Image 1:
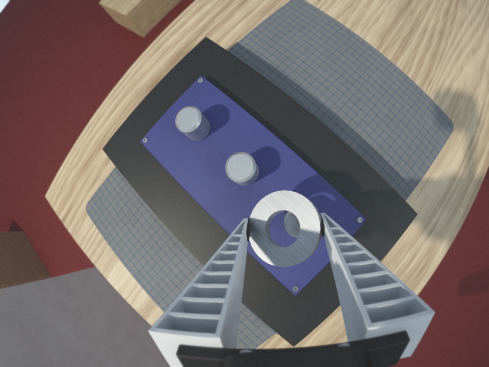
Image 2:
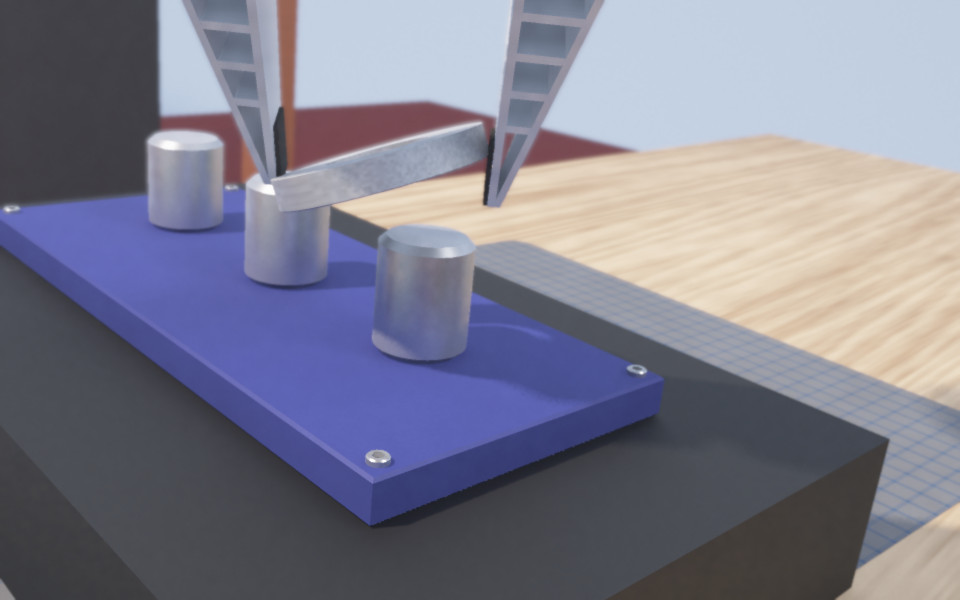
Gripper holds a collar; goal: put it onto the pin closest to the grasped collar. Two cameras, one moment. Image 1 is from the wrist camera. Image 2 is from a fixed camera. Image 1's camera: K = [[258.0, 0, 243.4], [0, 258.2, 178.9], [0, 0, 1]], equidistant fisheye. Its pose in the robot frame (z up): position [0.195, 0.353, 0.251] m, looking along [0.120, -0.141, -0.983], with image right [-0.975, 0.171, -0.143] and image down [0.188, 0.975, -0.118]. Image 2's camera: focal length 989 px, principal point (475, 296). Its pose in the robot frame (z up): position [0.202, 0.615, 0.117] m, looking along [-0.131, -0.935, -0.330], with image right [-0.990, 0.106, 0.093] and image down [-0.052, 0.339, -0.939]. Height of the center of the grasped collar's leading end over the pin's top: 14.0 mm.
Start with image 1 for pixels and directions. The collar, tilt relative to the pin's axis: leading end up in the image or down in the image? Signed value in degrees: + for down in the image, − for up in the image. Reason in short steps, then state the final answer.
Leading end at (286, 228)
10 mm back along its center line: (281, 228)
If it were straight, that would be at (286, 229)
The difference has a component of 1.3 px up in the image
At about 1.41 px/mm, that's 1.3 / 1.41 = 0.9 mm
Its tail end leans asin(0.9 / 10) = 5° that way, so its leading end points down in the image
Final answer: 5

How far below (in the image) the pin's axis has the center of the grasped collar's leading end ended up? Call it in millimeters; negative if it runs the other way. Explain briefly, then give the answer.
Leading end at (286, 228), pin at (300, 222)
Gap along the axis ≈ 14.0 mm
Pushed straight on, it lands at (285, 227)
Its miss has a component of 5.0 px down in the image
Scale that way ≈ 1.26 px/mm
Offset = 5.0 / 1.26 = 4.0 mm
Final answer: 4.0

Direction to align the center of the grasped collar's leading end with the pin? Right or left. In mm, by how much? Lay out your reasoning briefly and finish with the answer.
Leading end at (286, 228), pin at (300, 222)
Gap along the axis ≈ 14.0 mm
Pushed straight on, it lands at (285, 227)
Its miss has a component of 14.3 px left
Scale that way ≈ 1.25 px/mm
Offset = 14.3 / 1.25 = 11.4 mm
Final answer: right, 11.4 mm

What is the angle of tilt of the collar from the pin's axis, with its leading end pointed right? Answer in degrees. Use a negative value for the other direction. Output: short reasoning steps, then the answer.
Leading end at (286, 228)
10 mm back along its center line: (281, 228)
If it were straight, that would be at (286, 229)
The difference has a component of 5.0 px left
At about 1.42 px/mm, that's 5.0 / 1.42 = 3.5 mm
Its tail end leans asin(3.5 / 10) = 20° that way, so its leading end points right
Final answer: 20
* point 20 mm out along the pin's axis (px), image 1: (302, 223)
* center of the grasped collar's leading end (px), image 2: (385, 181)
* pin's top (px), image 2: (427, 235)
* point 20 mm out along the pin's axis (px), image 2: (433, 160)
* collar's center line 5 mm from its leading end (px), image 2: (380, 162)
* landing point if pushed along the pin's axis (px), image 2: (382, 234)
